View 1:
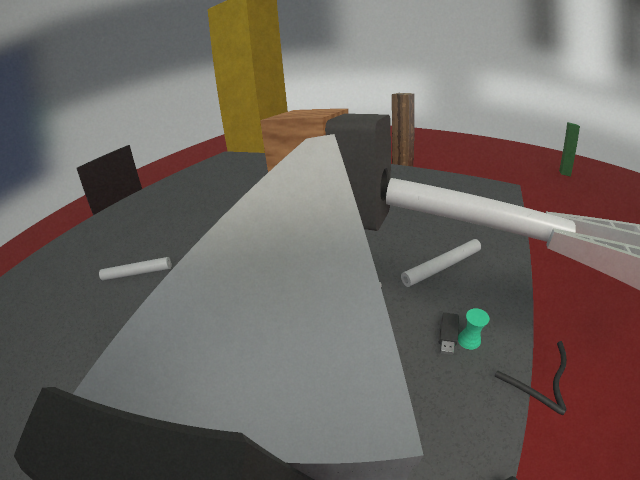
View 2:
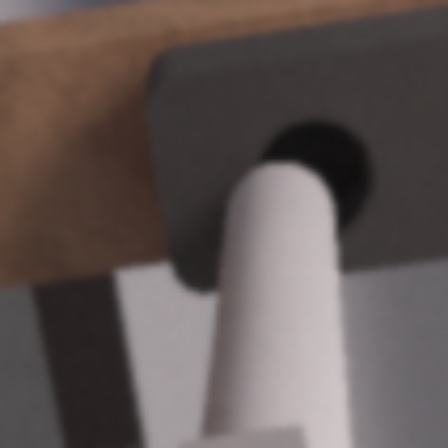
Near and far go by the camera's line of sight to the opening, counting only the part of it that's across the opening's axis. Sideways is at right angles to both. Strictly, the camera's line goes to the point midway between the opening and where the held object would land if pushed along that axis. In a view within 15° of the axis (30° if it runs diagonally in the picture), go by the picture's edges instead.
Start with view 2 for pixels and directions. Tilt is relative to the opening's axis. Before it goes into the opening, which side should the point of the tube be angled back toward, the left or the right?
It should be angled back toward the left.
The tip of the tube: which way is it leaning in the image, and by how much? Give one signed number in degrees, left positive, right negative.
-5°
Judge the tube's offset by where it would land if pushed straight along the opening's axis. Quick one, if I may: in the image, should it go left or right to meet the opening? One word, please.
right
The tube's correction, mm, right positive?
7.1 mm
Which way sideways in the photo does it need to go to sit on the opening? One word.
right
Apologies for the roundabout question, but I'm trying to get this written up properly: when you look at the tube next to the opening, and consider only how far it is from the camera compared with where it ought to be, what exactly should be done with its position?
Move it closer to the camera
